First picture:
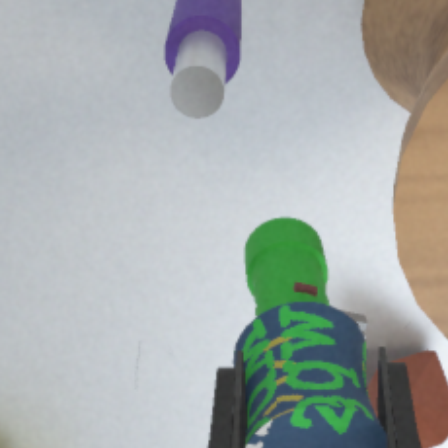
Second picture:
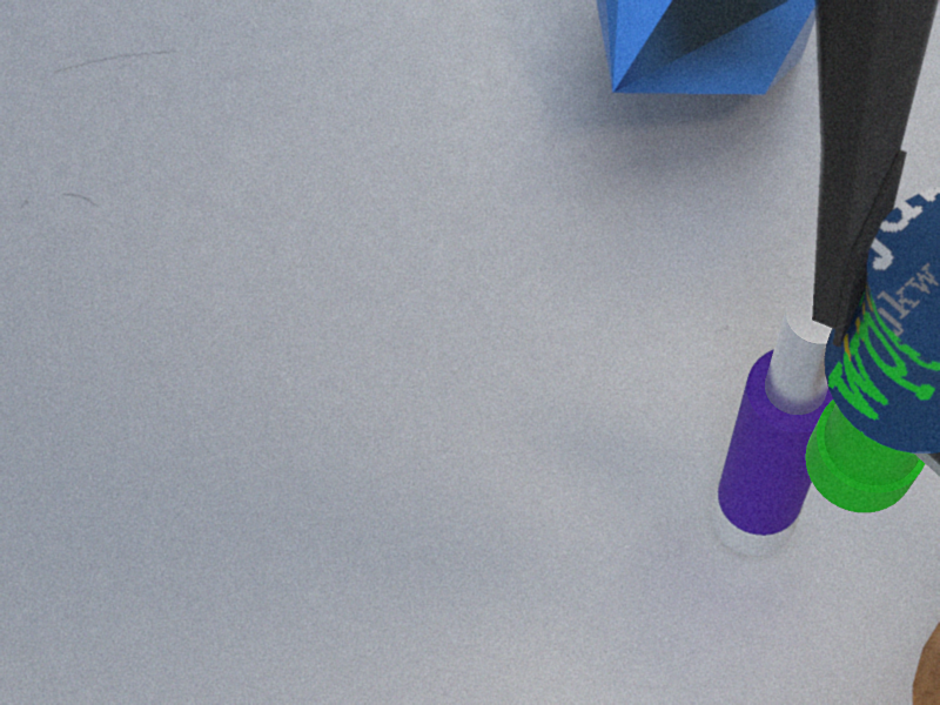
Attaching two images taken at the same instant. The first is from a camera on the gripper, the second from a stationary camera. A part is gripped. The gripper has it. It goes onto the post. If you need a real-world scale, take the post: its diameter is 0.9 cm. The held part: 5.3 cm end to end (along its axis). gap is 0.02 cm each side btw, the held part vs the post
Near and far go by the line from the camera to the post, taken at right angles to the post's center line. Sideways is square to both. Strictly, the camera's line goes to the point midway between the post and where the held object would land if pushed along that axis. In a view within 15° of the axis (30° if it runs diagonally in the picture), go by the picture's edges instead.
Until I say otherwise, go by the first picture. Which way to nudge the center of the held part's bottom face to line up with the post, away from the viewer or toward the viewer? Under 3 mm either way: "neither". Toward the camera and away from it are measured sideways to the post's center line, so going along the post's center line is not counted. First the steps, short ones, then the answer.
The first picture: leading end at (283, 251), post at (197, 92)
The second picture: leading end at (859, 461), post at (819, 314)
Let g be the gap along the axis, d the offset away from the first picture's camera, and s the offset to the right in the first picture
s ≈ 14.8 mm
In the first picture it looks 23.5 mm out along the axis: 0.31 g + 0.94 d - 0.13 s = 23.5
In the second picture it looks -15.7 mm out along the axis: 0.5 g - 0.85 d - 0.17 s = -15.7
Solving: g = 12.6 mm, d = 22.9 mm
Final answer: toward
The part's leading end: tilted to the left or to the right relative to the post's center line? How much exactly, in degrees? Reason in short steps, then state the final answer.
Leading end at (283, 251)
30 mm back along its center line: (300, 356)
If it were straight, that would be at (289, 345)
The difference has a component of 11.0 px to the right
At about 7.0 px/mm, that's 11.0 / 7.0 = 1.6 mm
Its back end leans asin(1.6 / 30) = 3° that way, so its leading end points to the left
Final answer: 3 degrees left
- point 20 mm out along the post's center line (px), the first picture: (191, 134)
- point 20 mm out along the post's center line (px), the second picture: (844, 237)
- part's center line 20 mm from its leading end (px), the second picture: (894, 402)
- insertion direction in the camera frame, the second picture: [0.02, 0.46, 0.89]
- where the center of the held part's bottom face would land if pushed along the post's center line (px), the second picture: (842, 501)
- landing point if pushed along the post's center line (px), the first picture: (281, 219)
